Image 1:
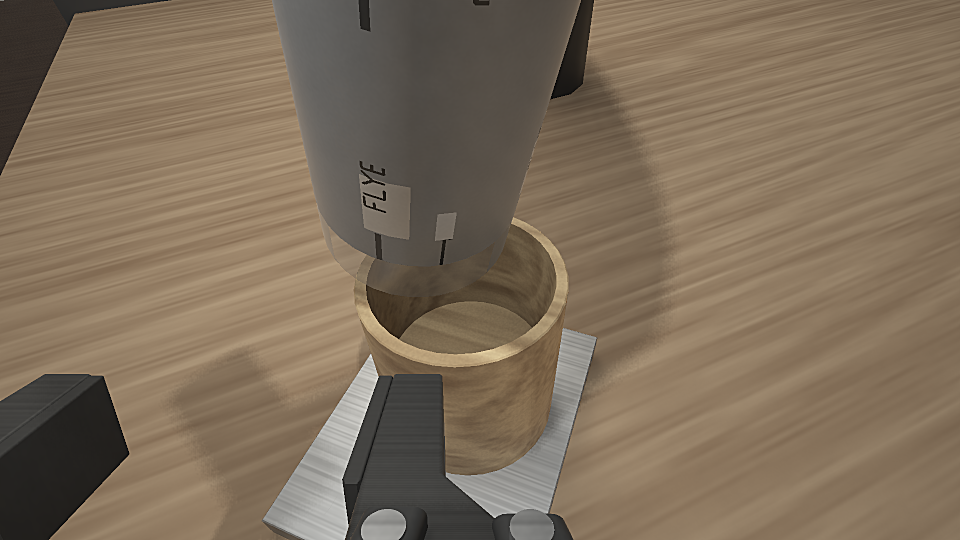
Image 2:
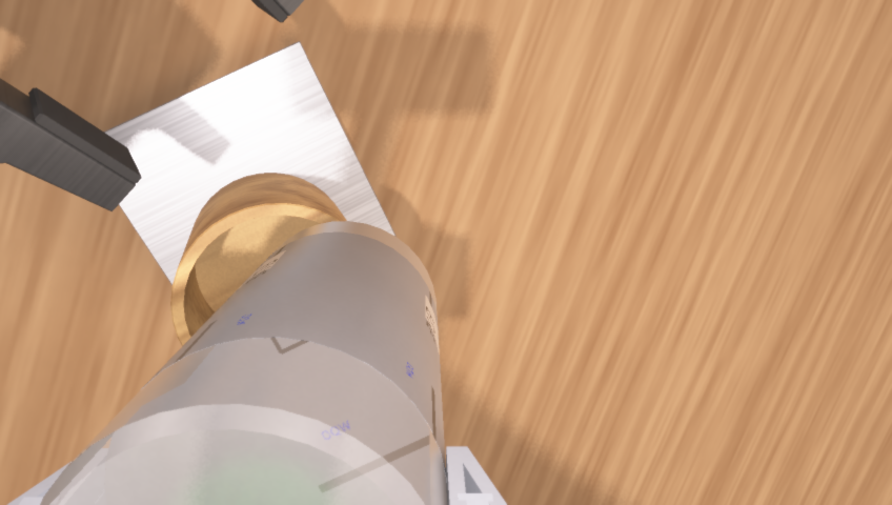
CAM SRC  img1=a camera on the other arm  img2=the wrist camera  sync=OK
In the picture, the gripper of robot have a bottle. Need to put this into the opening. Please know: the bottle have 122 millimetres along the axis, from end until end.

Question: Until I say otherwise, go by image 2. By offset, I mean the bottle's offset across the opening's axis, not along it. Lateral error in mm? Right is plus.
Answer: 18 mm
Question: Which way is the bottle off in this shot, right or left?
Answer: It's off to the right.
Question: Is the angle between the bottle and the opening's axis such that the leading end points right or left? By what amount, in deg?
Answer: 14° right
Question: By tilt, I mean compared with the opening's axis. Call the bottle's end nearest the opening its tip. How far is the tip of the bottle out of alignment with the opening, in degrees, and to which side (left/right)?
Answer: 14 degrees, right
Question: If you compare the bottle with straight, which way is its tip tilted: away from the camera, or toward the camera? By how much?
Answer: Away from the camera, 4 degrees
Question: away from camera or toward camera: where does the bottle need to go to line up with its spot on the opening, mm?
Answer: toward camera, 4 mm
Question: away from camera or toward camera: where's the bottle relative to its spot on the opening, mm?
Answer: away from camera, 4 mm
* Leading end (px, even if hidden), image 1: (417, 221)
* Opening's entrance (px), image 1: (461, 275)
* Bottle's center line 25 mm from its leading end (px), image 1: (420, 157)
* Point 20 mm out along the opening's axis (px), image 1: (457, 219)
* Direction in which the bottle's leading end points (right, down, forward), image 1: [-0.15, 0.53, 0.83]
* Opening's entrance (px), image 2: (280, 303)
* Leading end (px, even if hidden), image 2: (346, 307)
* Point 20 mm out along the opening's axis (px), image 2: (284, 328)
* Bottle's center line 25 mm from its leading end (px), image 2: (334, 340)
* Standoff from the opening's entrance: 9 mm
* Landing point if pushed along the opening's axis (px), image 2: (342, 298)
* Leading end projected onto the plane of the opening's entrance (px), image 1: (420, 244)
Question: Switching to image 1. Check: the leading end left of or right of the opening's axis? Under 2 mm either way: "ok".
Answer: Left
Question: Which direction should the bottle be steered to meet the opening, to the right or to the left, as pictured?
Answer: It should be steered to the right.
